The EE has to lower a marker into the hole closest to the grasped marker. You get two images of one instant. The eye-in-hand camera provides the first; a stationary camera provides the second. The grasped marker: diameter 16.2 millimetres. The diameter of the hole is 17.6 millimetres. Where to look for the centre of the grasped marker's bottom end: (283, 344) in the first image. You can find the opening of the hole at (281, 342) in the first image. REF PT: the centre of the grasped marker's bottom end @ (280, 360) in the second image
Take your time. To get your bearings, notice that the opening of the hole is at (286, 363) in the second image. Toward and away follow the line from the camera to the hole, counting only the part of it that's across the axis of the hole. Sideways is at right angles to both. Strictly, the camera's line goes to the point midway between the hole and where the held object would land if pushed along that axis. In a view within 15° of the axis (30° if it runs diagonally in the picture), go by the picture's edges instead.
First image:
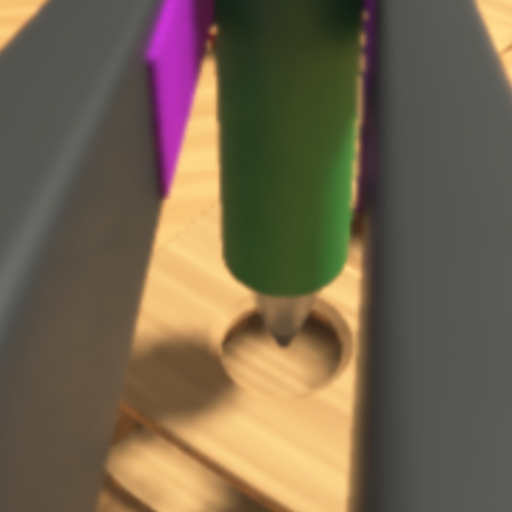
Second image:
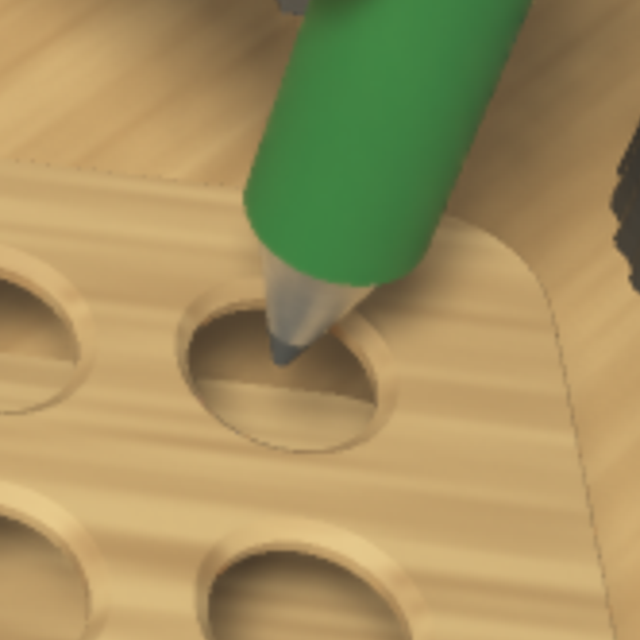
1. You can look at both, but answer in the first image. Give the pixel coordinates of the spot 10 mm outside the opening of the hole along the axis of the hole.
(280, 299)
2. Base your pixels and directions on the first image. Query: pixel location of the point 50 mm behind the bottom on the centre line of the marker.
(287, 75)
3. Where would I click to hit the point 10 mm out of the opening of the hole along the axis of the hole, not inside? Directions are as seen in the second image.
(314, 294)
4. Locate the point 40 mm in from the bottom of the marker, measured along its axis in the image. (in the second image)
(395, 60)
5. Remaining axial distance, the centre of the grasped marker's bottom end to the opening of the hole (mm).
0.2 mm
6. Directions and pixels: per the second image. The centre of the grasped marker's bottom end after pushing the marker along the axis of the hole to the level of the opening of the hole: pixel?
(280, 361)
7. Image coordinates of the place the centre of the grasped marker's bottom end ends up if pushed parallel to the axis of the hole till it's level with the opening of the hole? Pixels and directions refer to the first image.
(283, 345)
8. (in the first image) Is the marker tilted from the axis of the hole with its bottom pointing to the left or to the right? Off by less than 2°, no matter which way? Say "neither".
neither
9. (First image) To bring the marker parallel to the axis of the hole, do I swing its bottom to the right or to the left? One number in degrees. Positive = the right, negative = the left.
0.6
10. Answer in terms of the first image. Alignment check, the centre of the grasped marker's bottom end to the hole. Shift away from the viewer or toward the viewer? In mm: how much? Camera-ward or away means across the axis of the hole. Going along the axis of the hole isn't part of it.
Away, 0.5 mm
